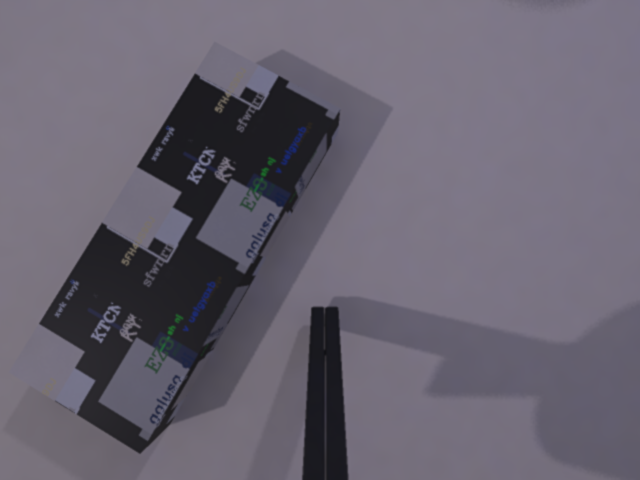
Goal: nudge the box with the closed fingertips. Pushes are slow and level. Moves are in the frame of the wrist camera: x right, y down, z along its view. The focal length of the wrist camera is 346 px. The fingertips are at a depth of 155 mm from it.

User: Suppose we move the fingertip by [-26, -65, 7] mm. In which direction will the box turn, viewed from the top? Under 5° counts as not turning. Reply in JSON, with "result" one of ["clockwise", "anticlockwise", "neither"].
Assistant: {"result": "anticlockwise"}

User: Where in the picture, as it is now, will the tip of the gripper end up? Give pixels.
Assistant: [268, 172]

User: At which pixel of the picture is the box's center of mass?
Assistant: [191, 239]
